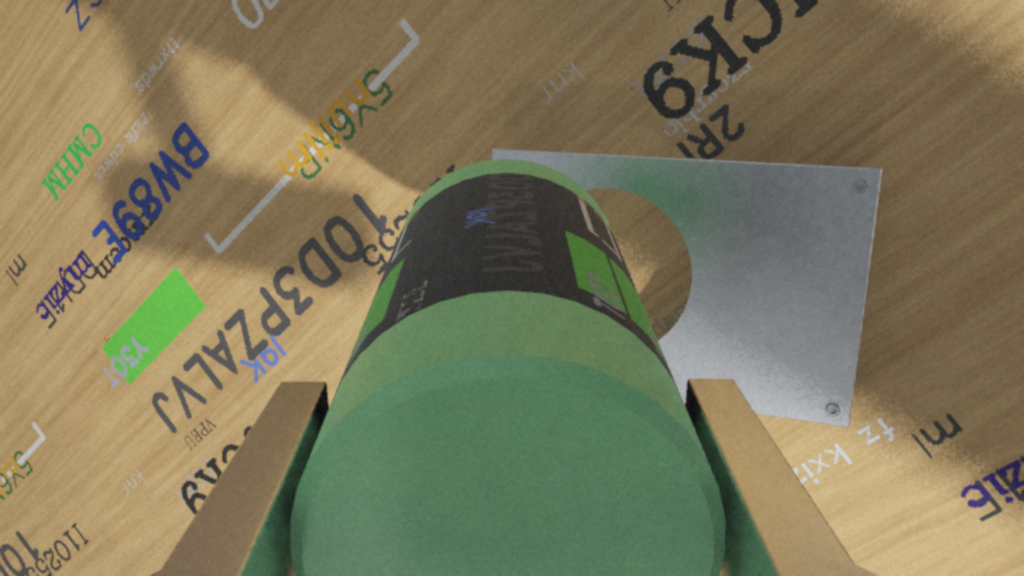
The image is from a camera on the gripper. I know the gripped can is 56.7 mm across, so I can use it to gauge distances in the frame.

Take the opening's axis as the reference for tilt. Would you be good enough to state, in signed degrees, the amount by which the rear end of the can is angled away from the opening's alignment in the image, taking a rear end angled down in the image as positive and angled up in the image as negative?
+7°
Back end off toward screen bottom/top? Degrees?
Toward screen bottom, 7°
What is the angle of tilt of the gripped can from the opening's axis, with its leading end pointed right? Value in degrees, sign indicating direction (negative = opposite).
-20
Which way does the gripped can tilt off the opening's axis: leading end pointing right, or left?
left
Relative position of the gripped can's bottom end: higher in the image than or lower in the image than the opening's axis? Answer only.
higher
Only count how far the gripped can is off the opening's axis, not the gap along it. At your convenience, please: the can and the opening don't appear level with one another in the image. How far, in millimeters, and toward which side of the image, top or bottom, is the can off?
Toward the top, 16.3 mm
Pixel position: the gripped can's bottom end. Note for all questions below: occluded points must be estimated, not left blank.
(506,266)
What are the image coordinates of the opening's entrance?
(605,273)
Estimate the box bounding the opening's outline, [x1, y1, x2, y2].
[526, 188, 691, 354]
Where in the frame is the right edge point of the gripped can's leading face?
(608,261)
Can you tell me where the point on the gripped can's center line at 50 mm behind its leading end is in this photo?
(506,347)
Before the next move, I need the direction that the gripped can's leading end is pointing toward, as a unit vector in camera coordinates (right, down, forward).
[-0.01, -0.35, 0.94]
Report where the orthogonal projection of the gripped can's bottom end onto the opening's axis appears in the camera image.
(536,330)
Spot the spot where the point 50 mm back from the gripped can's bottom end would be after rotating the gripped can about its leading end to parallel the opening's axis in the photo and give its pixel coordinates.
(420,313)
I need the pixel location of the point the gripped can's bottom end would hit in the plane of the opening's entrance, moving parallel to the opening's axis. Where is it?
(583,224)
